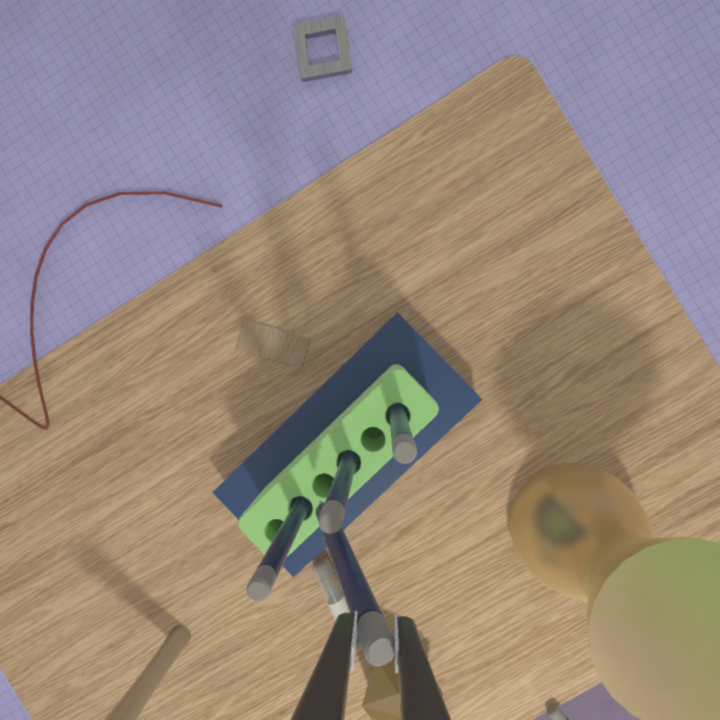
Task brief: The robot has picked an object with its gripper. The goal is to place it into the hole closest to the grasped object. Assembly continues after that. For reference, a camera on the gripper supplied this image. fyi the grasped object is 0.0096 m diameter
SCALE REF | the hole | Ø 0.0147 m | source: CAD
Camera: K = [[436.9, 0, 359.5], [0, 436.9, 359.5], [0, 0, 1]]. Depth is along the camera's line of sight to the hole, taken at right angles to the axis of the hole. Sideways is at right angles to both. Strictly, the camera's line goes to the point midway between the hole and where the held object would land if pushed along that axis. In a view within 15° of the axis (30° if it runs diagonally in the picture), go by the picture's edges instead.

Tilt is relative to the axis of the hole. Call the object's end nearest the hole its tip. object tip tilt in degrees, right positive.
-15
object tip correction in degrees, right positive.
15
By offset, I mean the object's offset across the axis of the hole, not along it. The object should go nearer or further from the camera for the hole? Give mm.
Nearer, 3.8 mm.
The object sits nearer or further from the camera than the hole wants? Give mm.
Further, 3.8 mm.
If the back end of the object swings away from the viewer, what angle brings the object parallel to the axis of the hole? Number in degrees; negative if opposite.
7
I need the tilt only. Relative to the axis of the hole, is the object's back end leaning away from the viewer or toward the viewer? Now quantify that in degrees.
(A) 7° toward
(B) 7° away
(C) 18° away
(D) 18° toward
A
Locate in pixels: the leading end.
(320, 501)
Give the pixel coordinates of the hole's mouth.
(324, 485)
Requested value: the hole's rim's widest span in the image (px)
25
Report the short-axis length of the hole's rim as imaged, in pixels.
24
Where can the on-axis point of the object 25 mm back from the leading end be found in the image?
(327, 518)
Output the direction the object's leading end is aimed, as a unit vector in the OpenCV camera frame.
[-0.23, -0.03, 0.97]
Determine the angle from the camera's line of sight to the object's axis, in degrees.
21
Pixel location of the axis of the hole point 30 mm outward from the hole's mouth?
(316, 503)
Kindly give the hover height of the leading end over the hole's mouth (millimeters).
15.3
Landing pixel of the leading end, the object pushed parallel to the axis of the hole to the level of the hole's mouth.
(324, 492)
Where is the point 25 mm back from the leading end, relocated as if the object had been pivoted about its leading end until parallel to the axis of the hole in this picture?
(313, 519)
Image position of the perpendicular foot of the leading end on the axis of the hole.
(320, 494)
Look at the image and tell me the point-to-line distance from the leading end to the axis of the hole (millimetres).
4.1
